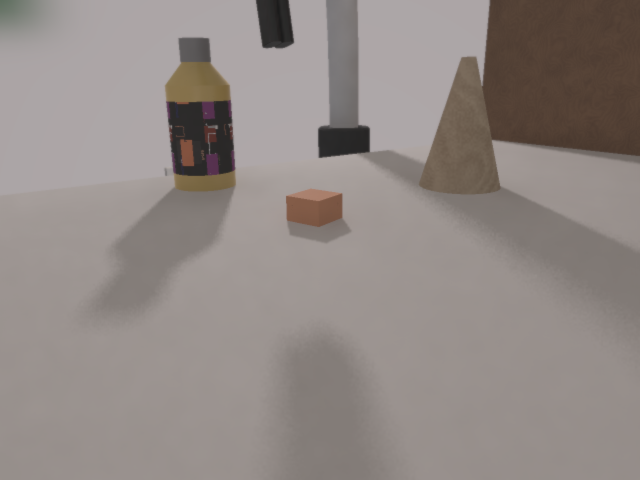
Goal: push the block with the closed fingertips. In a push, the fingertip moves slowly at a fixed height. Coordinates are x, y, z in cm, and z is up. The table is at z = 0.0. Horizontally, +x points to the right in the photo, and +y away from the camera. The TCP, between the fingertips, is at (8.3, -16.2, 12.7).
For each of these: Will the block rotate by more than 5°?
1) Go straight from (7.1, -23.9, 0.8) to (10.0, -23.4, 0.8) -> No
